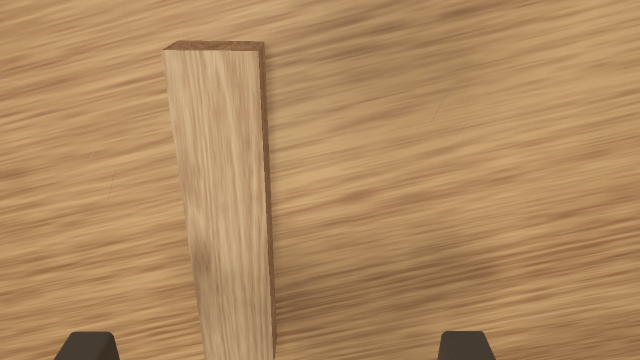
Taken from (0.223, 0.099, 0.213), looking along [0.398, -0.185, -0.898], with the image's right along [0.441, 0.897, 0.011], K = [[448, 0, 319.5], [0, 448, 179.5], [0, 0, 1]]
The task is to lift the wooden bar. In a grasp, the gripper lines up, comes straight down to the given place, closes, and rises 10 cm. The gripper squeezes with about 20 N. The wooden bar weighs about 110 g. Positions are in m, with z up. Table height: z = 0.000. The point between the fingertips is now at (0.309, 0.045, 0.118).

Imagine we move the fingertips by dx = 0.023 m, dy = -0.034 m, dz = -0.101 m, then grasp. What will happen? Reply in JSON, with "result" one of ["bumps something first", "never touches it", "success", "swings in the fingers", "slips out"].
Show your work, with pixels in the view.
Open fingertips: (169, 250) and (344, 250)
Their height above the table: 0.018 m
Way in: clear.
The fingers overlap it by 0.007 m from their tips.
Width at the pads: 0.039 m
Once gripped, the pads press on it head-on.
Weight: about 110 g
Center of mass: (231, 225), 0.012 m horizontally from the middle of where it's gripped
The pads can hold that.
Answer: {"result": "success"}

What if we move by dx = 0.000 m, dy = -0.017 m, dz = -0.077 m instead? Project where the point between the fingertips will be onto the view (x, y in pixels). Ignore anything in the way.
(258, 228)

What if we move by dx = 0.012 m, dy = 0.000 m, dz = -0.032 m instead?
(301, 302)
